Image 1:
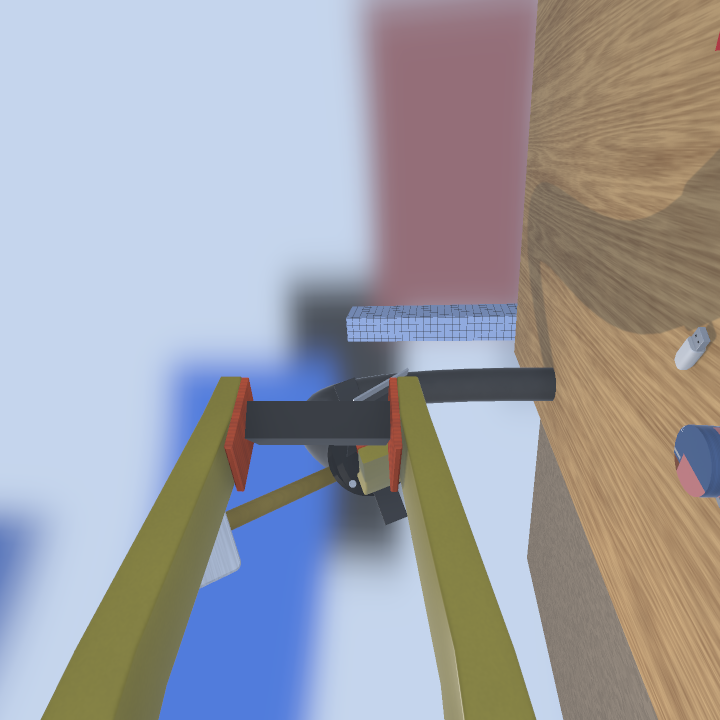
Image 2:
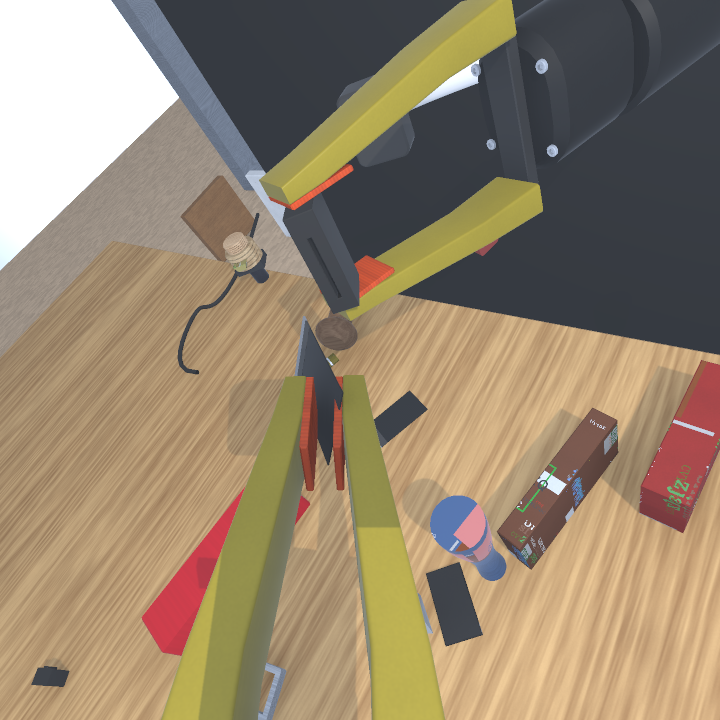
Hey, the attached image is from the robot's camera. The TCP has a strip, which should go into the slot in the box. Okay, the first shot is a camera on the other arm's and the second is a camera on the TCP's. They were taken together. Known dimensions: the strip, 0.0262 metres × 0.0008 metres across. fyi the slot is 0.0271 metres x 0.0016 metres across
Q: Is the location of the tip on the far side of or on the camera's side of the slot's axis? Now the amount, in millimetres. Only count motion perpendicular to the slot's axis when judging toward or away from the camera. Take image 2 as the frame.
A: Far side, 26.4 mm
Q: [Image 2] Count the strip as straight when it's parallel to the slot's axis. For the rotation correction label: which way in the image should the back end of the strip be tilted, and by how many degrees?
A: Left, 15°
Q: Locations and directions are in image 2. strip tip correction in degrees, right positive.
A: 15
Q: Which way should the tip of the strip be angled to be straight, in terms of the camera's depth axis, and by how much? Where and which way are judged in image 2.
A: Toward the camera, 14°
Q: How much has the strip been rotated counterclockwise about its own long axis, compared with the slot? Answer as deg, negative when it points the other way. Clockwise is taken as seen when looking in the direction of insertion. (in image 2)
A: -35
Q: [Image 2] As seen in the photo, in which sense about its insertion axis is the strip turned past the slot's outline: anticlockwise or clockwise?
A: clockwise
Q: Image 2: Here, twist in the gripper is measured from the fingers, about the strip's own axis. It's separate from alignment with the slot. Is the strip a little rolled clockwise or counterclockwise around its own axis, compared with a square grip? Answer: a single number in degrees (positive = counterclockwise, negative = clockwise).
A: -12
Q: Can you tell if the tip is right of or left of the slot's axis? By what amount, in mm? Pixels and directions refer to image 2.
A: Left, 6.5 mm
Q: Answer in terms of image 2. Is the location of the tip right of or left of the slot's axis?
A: Left
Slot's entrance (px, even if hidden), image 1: (327, 428)
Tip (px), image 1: (381, 383)
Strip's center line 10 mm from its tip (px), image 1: (378, 397)
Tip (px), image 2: (299, 347)
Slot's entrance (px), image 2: (325, 269)
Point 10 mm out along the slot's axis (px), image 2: (324, 284)
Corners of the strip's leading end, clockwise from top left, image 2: (302, 316), (304, 316), (296, 376), (294, 376)
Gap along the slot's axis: 14.4 mm
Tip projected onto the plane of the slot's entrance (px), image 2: (302, 324)
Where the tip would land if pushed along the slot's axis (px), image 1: (383, 375)
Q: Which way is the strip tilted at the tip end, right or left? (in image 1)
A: Right
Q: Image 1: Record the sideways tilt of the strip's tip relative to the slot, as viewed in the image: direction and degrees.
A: Right, 4°
